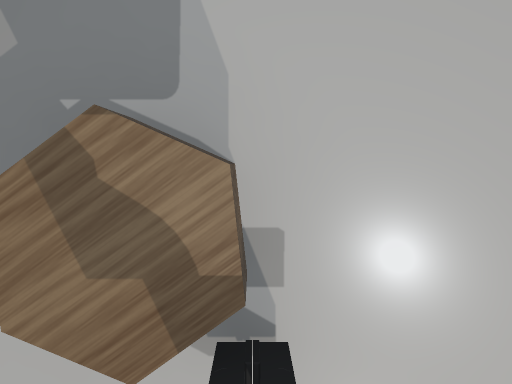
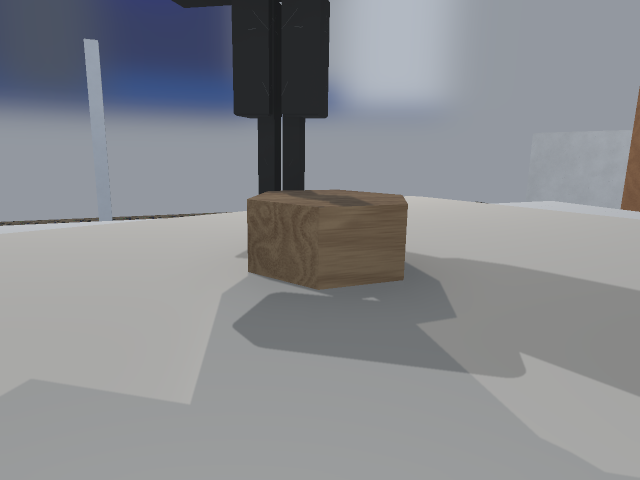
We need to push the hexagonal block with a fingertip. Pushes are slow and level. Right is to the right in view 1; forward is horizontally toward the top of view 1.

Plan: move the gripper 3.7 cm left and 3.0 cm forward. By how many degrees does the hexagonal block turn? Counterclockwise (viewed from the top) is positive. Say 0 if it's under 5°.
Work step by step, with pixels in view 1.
The push goes from (252, 355) to (134, 262).
In view 1, it goes mostly left.
The center of mass is at (131, 237). Projected to the push's height, it's at (140, 232).
The push's line passes below the center of mass.
Pushing left, below the center of mass, turns it clockwise.
Answer: -31

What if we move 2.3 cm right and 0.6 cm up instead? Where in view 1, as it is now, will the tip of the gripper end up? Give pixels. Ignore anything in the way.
(327, 364)
